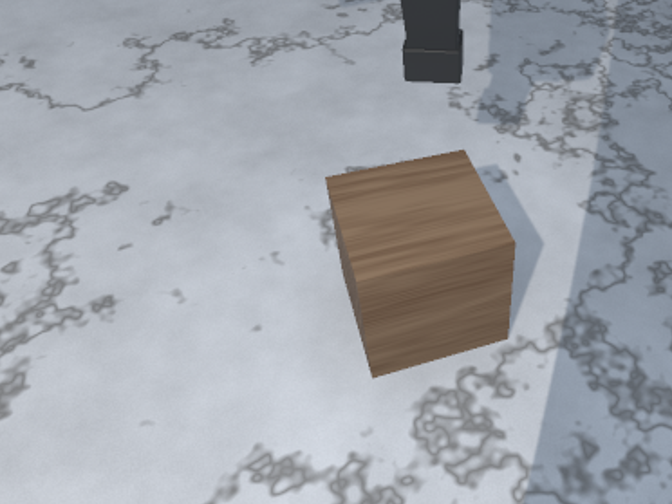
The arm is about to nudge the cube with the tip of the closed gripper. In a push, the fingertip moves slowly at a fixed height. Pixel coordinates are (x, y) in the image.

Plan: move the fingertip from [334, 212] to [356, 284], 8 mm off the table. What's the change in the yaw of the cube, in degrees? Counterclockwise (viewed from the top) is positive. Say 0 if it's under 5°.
29

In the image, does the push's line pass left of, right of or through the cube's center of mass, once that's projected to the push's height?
Left of it

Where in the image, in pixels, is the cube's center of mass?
[419, 260]

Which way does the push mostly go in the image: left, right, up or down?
down
